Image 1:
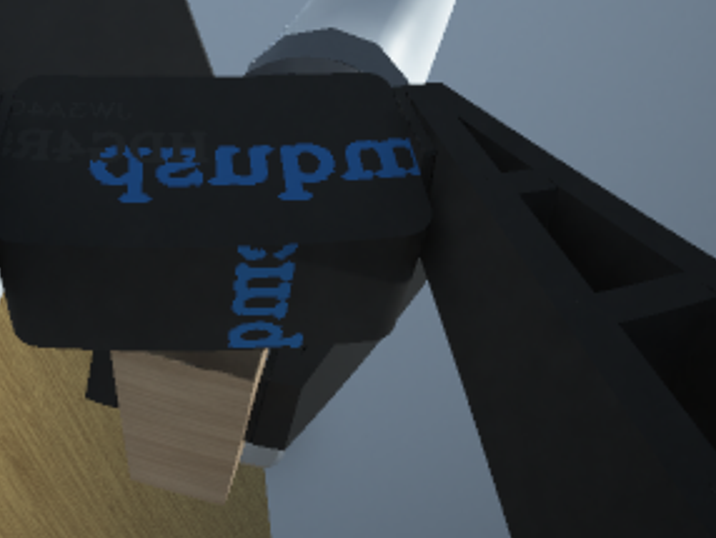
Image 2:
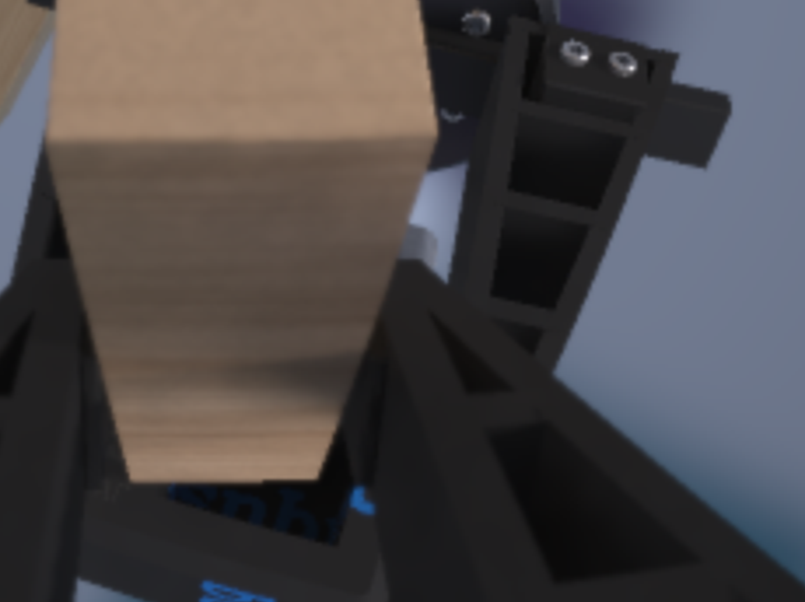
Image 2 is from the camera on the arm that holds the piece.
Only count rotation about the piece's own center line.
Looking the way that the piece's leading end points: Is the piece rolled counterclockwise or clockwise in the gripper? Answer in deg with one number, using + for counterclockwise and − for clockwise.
0
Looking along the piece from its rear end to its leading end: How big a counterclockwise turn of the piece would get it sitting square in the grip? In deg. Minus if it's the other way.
0
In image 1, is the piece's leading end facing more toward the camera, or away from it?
Toward
